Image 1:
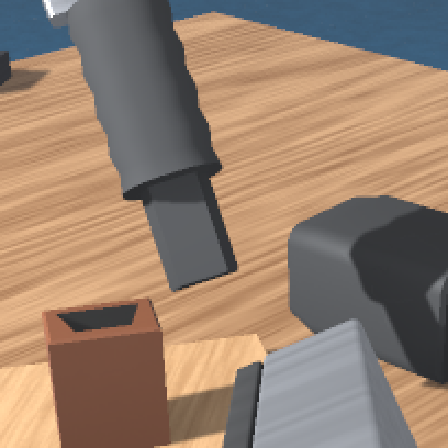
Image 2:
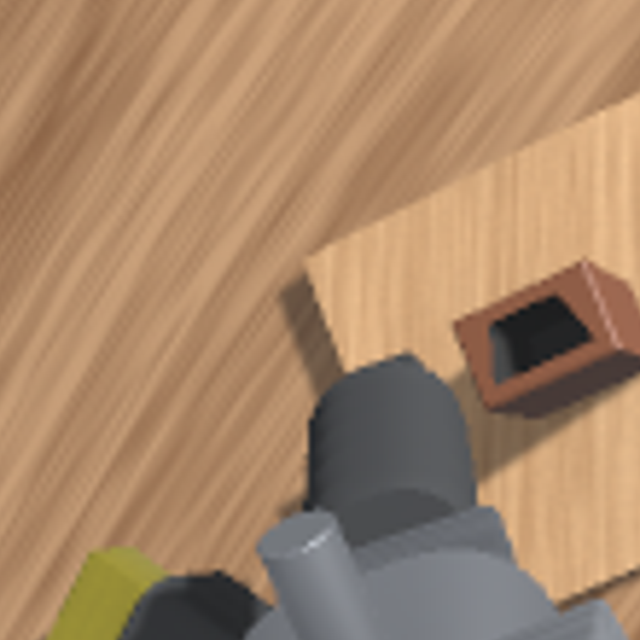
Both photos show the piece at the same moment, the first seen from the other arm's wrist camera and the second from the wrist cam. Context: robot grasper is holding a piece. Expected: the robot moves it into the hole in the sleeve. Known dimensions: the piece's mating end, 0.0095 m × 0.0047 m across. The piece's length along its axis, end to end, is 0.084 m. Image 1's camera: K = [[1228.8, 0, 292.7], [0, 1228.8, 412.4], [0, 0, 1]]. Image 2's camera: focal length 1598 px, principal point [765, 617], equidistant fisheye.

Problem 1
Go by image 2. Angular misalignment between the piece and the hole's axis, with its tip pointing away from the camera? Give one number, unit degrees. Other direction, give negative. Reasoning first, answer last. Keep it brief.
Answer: Tip at [387, 381]
30 mm back along its center line: [393, 522]
If it were straight, that would be at [240, 358]
The difference has a component of 156.9 px toward the camera
At about 11.6 px/mm, that's 156.9 / 11.6 = 13.5 mm
Its back end leans asin(13.5 / 30) = 27° that way, so its tip points away from the camera
Answer: 27

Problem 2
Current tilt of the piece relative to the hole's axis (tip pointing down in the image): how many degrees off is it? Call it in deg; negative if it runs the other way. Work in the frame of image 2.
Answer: -19

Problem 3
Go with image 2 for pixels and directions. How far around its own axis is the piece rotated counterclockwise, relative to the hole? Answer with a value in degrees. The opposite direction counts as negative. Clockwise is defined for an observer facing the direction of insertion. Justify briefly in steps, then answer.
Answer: Across its tip, its midline runs from [342, 397] to [432, 366]
Matched to the hole, that would run from [344, 403] to [429, 360]
So it's rolled about 8° clockwise
Answer: -8

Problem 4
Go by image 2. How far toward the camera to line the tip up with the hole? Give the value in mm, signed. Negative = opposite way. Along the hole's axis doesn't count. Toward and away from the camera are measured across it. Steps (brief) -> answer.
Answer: Image 2: tip at [387, 381], hole at [533, 335]
Image 1: tip at [204, 280], hole at [100, 318]
Let g be the gap along the axis, d the offset away from image 2's camera, and s the offset downward in image 2
s ≈ 7.3 mm
In image 2 it looks 12.0 mm out along the axis: 0.31 g + 0.95 d - 0.07 s = 12.0
In image 1 it looks 3.6 mm out along the axis: 0.89 g - 0.24 d + 0.38 s = 3.6
Solving: g = 4.1 mm, d = 11.8 mm
Answer: 11.8
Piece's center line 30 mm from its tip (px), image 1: [133, 60]
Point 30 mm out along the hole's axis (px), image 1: [75, 92]
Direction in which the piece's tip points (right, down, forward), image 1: [0.31, 0.95, 0.03]
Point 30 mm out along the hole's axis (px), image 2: [419, 300]
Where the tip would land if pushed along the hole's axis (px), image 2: [403, 384]
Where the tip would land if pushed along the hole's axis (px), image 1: [206, 308]

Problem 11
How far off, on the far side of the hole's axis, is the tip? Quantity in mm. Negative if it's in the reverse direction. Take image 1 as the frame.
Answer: 0.5
